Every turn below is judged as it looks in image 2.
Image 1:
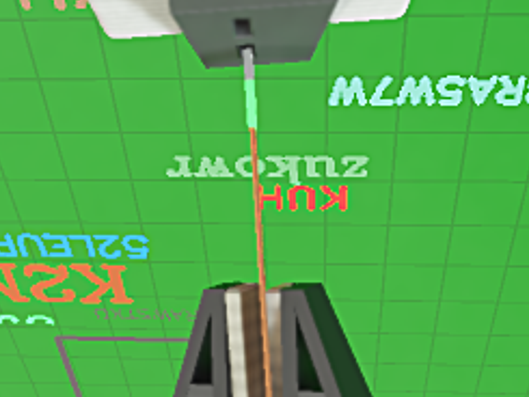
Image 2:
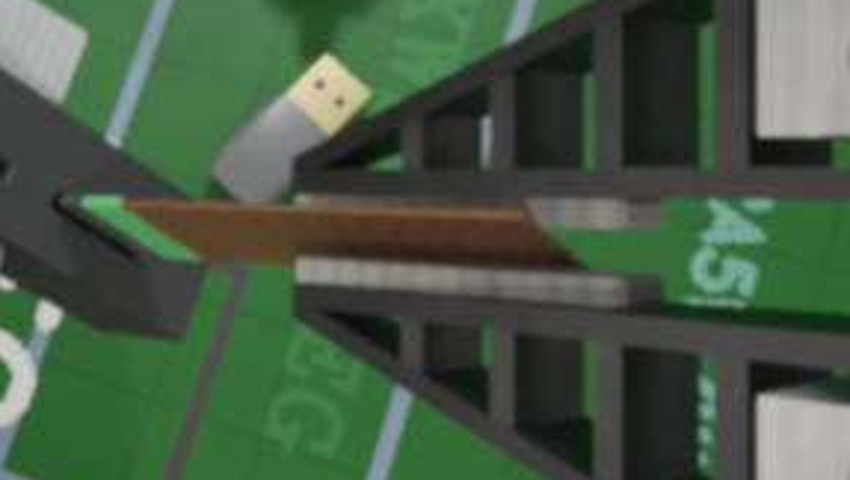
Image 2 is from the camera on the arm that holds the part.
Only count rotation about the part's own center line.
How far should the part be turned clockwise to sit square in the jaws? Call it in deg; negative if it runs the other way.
-26
